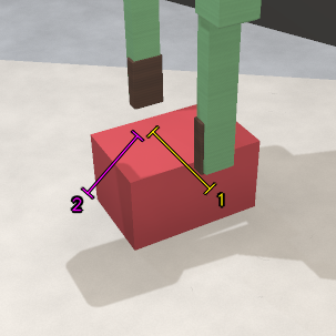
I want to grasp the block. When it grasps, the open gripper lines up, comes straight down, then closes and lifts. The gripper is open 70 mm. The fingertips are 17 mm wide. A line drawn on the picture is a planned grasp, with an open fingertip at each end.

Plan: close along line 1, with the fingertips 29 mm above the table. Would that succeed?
Yes.
